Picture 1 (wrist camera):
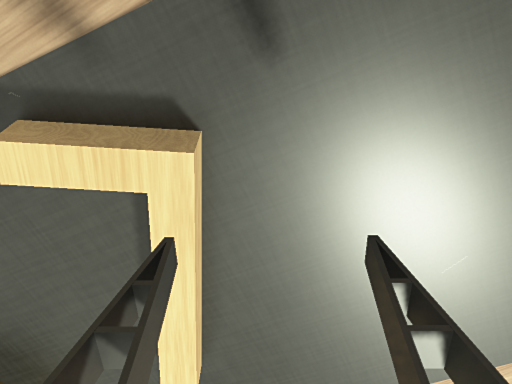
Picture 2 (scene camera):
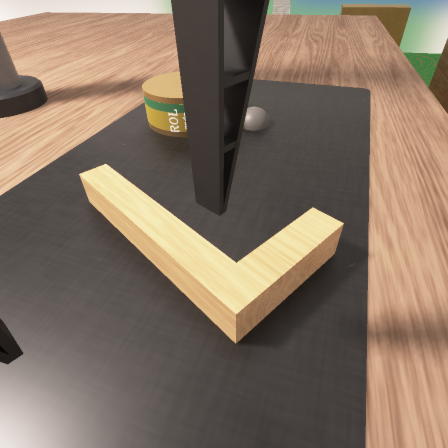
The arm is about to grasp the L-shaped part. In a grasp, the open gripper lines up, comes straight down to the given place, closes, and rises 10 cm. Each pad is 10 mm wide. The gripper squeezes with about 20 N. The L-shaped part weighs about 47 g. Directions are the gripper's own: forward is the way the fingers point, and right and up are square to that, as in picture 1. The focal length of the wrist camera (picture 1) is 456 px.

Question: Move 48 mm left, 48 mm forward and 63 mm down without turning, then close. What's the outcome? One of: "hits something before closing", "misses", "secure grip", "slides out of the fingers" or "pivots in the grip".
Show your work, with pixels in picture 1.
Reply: Open fingertips: (107, 298) and (229, 297)
Their height above the table: 17 mm
Way in: clear.
The fingers overlap it by 5 mm from their tips.
Width at the pads: 19 mm
Once gripped, the pads press on it about 5° from head-on.
Weight: about 47 g
Center of mass: (153, 247), 26 mm horizontally from the middle of where it's gripped
The pads can hold that.
Answer: secure grip
